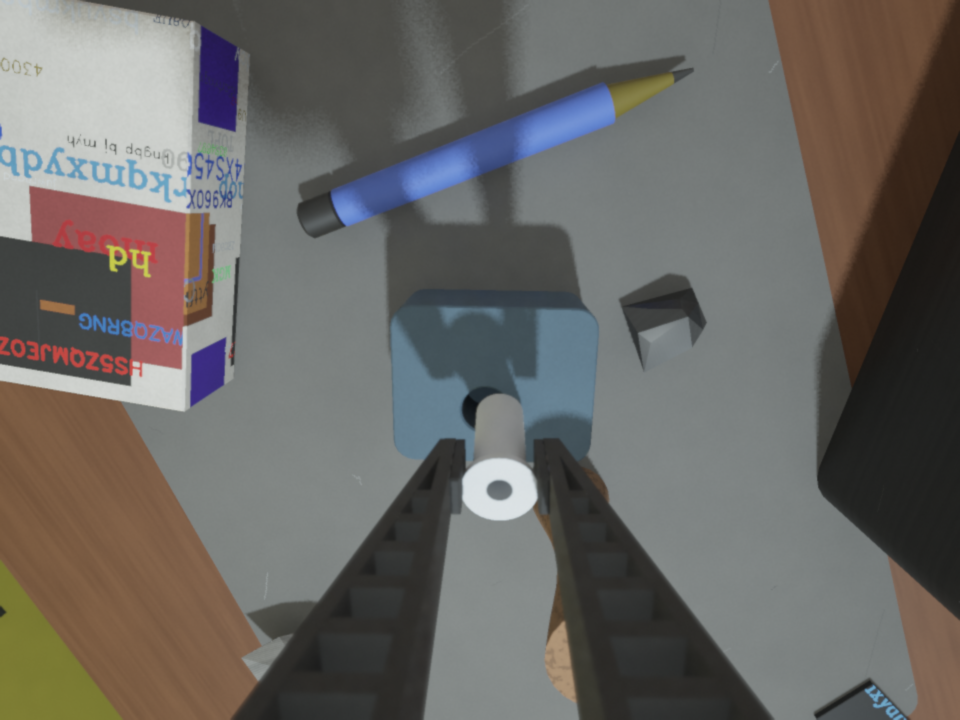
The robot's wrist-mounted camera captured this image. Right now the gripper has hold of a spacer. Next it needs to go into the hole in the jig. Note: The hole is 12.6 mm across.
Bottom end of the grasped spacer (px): (499, 414)
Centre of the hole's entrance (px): (484, 409)
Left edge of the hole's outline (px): (461, 409)
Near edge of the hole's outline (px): (485, 387)
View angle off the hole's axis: 21°
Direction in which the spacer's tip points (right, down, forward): [0.03, -0.44, 0.90]
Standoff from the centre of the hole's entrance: 2.4 mm
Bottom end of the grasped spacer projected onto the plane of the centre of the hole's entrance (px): (499, 410)
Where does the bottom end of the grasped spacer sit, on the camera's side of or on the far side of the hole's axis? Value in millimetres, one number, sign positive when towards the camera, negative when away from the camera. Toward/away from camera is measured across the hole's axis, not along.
-0.1
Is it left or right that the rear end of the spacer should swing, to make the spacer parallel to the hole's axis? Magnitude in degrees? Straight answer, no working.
0°
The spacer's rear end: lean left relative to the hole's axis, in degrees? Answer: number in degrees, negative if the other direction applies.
0
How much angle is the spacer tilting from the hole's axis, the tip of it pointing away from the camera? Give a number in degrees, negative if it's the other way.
-10
